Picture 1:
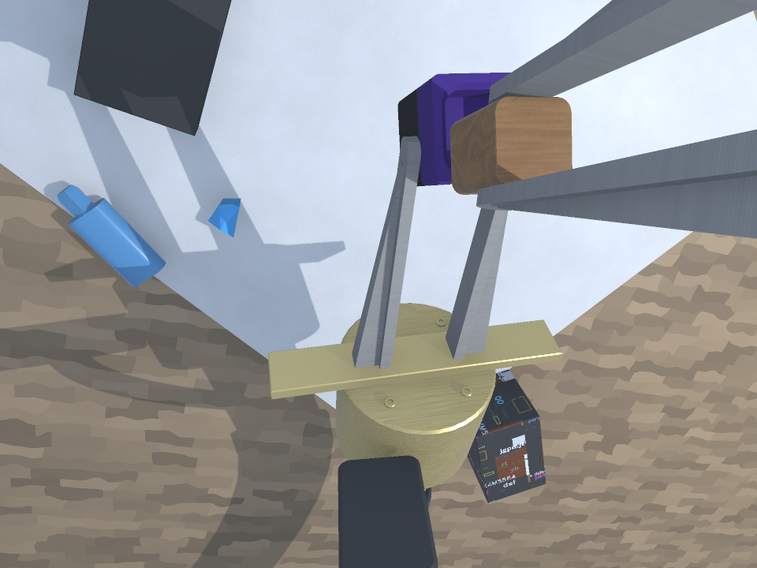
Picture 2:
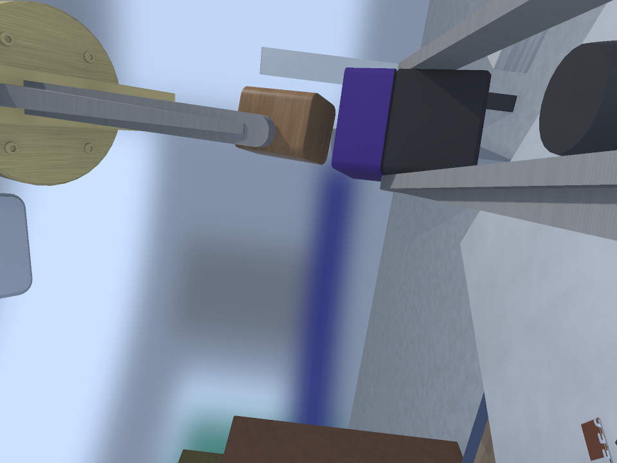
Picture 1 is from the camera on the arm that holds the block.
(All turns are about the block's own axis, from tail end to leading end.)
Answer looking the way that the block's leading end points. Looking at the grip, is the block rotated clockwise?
No
